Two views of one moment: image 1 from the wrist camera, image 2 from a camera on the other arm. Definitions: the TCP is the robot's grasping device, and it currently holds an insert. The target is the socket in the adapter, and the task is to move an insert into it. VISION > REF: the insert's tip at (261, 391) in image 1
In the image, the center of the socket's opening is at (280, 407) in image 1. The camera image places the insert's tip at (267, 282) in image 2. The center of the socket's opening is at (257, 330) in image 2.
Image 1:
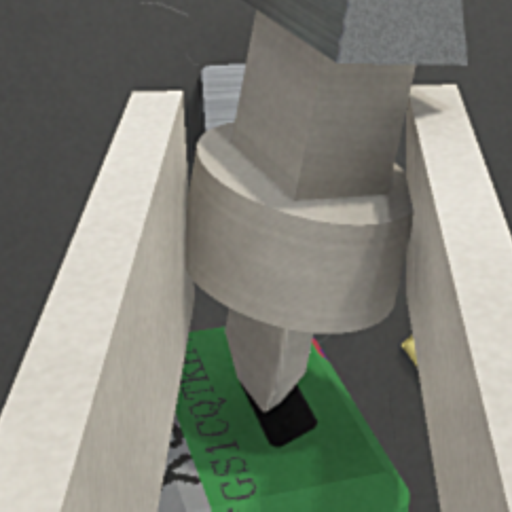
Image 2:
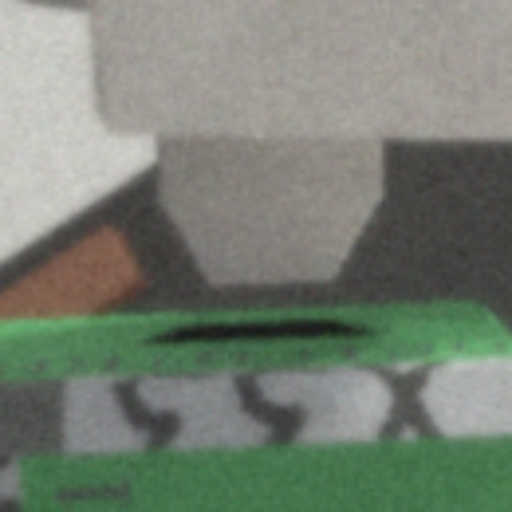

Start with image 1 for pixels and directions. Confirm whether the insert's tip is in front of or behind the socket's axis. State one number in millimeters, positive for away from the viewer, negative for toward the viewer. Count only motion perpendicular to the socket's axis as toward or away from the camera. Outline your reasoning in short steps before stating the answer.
Image 1: tip at (261, 391), socket at (280, 407)
Image 2: tip at (267, 282), socket at (257, 330)
Let g be the gap along the axis, d the offset away from image 1's camera, and s the offset to the right in image 1
s ≈ -2.0 mm
In image 1 it looks 1.4 mm out along the axis: 0.81 g + 0.59 d + 0.01 s = 1.4
In image 2 it looks 0.6 mm across the axis (right is positive): -0.94 d + 0.34 s = 0.6
Solving: g = 2.7 mm, d = -1.4 mm
Final answer: -1.4

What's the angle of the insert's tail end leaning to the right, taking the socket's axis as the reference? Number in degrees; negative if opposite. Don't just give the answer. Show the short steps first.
Tip at (261, 391)
30 mm back along its center line: (319, 109)
If it were straight, that would be at (279, 108)
The difference has a component of 39.8 px to the right
At about 10.85 px/mm, that's 39.8 / 10.85 = 3.7 mm
Its tail end leans asin(3.7 / 30) = 7° that way, so its tip points to the left
Final answer: 7

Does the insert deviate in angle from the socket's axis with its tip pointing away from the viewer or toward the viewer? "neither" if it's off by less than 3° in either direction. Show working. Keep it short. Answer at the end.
If it were straight, the insert would be seen about 55° from end-on
It's seen about 57° from end-on
Its tail end leans 57 - 55 = 2° away from the viewer, so its tip points toward the viewer
Final answer: neither

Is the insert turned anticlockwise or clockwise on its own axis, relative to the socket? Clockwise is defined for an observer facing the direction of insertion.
anticlockwise
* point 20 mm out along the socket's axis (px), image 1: (293, 228)
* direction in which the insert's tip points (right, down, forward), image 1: [-0.19, 0.95, 0.23]
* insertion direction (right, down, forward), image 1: [-0.07, 0.96, 0.27]
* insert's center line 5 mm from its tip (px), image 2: (263, 177)
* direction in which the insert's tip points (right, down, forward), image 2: [0.03, 0.99, 0.11]
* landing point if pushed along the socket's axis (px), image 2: (269, 338)
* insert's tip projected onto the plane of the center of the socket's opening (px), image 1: (260, 414)
